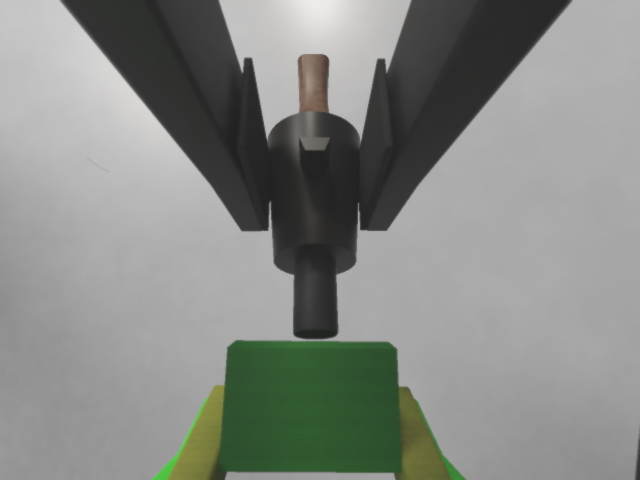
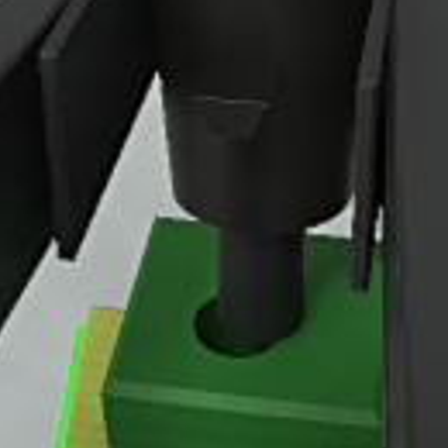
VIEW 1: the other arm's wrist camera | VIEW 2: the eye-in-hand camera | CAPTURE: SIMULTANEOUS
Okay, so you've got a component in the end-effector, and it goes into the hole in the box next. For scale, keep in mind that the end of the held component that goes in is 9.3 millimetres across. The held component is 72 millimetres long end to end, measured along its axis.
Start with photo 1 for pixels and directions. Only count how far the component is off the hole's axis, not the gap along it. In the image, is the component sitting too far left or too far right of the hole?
Right
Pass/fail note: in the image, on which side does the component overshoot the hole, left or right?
Right
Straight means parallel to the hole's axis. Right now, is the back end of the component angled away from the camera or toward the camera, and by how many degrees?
Away from the camera, 12 degrees
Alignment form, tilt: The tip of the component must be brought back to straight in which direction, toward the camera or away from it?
The tip must be brought back 12° away from the camera.
